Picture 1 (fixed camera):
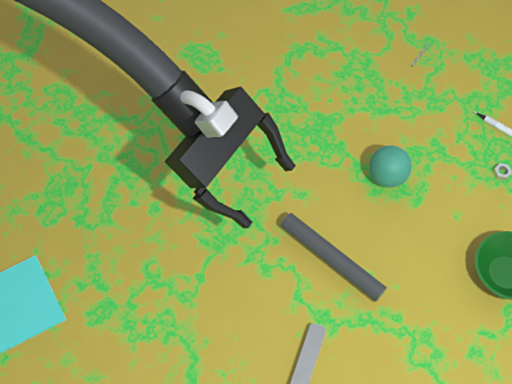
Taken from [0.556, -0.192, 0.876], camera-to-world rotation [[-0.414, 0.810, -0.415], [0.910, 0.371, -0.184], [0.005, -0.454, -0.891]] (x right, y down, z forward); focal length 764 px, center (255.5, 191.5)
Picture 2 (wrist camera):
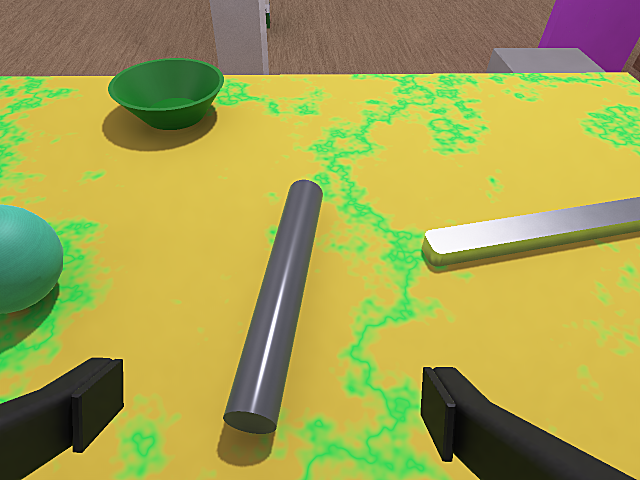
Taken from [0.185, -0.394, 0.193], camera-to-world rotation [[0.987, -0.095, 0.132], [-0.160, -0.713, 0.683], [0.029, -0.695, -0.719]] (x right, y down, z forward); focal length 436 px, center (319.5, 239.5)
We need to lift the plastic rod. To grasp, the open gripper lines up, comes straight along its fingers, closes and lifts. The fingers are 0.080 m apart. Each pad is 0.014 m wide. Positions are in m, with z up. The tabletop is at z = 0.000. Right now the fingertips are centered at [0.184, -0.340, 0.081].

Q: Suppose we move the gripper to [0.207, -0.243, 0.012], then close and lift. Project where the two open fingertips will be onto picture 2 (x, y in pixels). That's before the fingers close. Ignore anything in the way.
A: [232, 266] and [379, 271]

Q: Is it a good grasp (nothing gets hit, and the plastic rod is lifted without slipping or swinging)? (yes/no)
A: yes

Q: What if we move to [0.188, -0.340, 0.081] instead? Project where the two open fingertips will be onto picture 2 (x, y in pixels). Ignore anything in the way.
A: [139, 380] and [435, 388]

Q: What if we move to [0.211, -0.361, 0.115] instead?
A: [202, 382] and [625, 394]

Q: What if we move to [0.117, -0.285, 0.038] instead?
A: [2, 325] and [200, 331]
